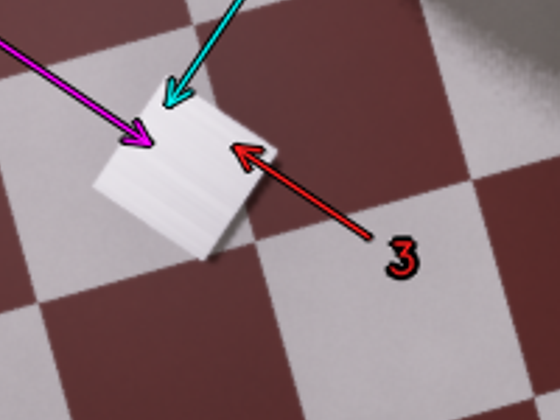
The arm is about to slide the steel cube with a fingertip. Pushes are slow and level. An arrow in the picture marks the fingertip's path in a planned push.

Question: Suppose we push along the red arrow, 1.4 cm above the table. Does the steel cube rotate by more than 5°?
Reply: Yes.
